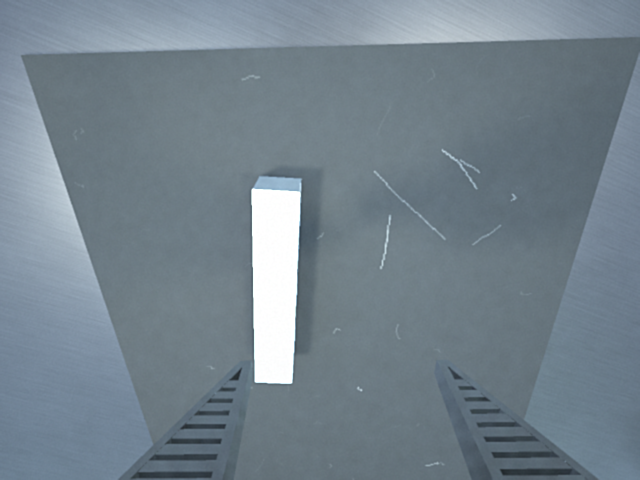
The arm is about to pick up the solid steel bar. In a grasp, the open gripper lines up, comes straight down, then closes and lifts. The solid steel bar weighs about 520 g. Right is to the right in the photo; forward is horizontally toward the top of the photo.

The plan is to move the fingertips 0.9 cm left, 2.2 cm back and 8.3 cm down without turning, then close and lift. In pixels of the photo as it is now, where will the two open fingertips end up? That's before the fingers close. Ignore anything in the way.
(263, 290) and (372, 290)

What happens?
A finger hits the solid steel bar on the way in.
